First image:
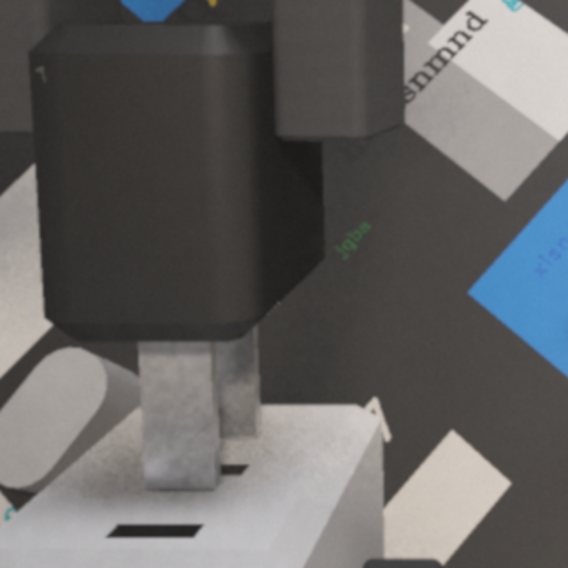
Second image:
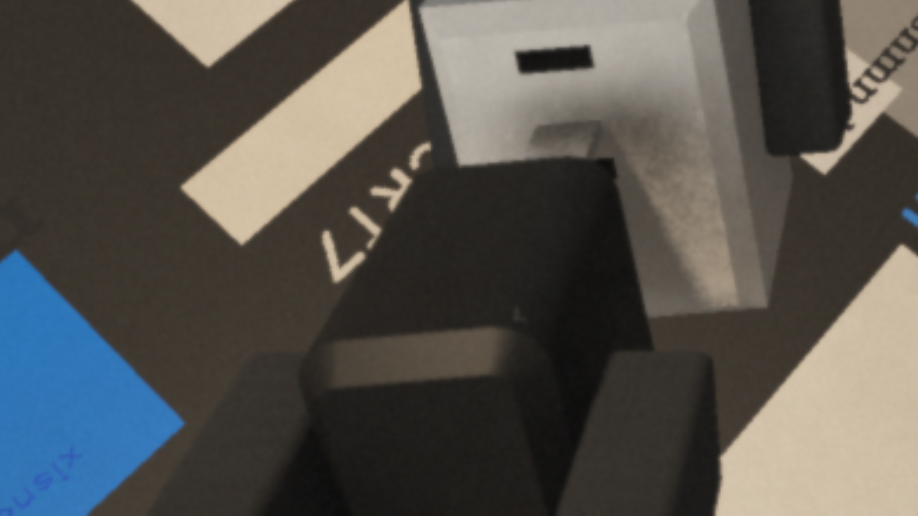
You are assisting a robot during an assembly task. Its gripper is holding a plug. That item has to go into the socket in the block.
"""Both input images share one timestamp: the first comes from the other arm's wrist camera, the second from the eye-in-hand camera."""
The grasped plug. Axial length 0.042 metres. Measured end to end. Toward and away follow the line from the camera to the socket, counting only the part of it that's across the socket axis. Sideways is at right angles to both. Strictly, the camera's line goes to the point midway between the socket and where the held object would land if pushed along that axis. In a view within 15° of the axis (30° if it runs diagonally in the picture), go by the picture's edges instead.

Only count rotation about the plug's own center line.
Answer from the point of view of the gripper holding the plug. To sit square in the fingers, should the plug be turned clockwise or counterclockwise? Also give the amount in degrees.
clockwise, 6 deg
